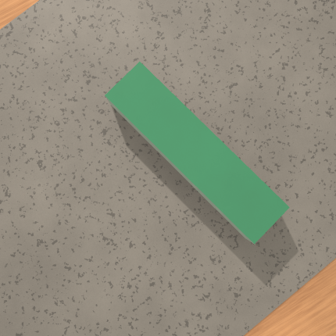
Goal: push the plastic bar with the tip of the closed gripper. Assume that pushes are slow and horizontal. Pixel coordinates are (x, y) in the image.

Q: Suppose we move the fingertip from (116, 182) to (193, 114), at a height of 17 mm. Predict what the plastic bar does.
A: It slides, and turns clockwise by about 35° (seen from above).
